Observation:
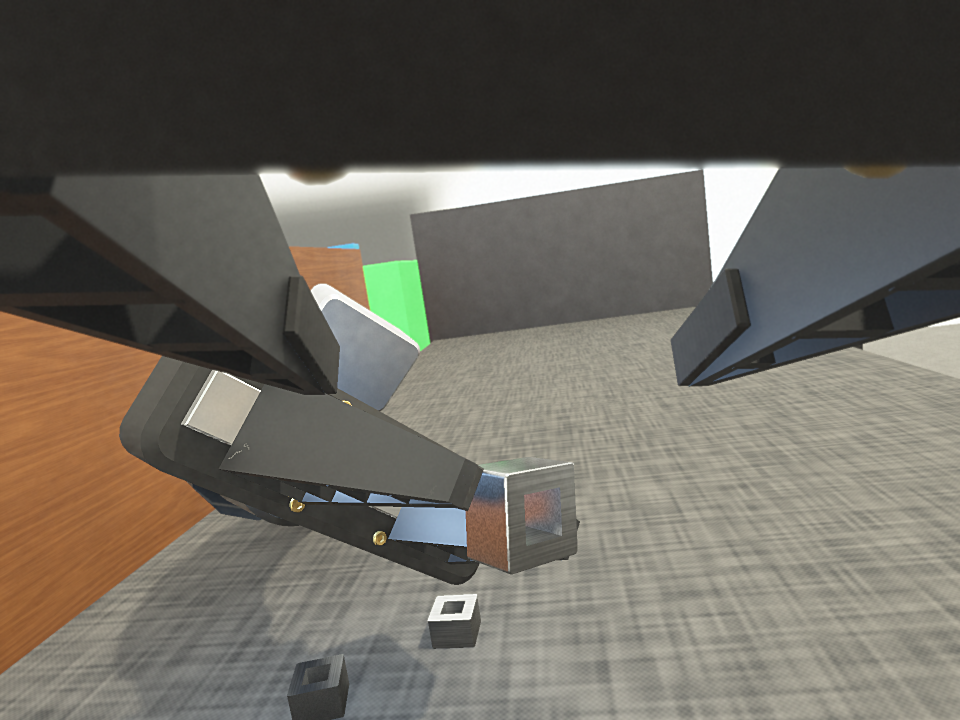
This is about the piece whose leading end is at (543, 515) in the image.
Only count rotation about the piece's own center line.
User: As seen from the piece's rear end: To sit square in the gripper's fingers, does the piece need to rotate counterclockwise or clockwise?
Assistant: counterclockwise
